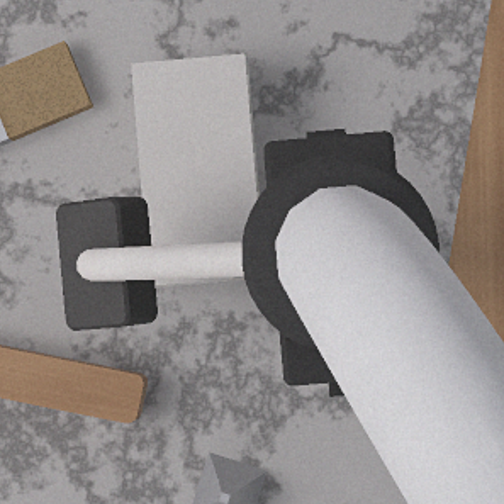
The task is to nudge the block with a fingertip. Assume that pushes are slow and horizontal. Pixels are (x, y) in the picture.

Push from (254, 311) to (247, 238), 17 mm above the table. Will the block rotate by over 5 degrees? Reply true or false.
true
